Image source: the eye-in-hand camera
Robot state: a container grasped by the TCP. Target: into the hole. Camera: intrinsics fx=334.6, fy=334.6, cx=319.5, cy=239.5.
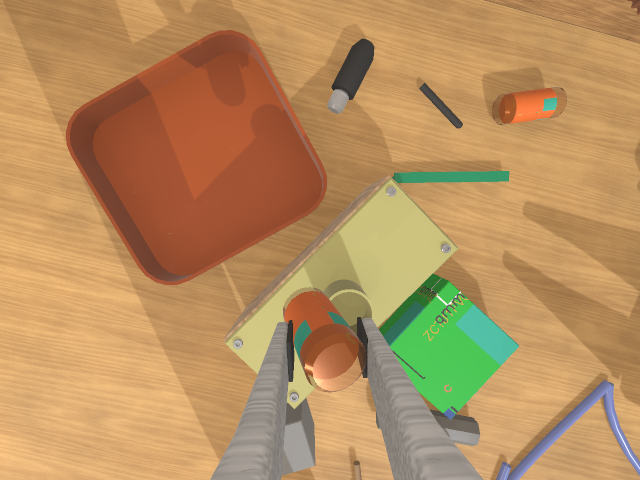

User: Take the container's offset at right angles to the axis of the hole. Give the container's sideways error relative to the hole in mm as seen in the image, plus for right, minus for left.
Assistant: -18.4 mm
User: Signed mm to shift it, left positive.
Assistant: -18.4 mm
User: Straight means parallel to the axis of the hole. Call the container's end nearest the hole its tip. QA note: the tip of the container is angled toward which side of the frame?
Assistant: Left
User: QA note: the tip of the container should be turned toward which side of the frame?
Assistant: Right
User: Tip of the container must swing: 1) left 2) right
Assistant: 2
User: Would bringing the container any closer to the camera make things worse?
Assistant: Yes
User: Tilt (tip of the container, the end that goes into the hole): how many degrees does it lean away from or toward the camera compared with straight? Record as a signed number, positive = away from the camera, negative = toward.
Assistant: -12°
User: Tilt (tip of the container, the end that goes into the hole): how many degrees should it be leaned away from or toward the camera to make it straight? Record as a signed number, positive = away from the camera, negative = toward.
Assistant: 12°
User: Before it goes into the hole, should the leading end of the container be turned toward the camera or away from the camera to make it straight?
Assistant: away
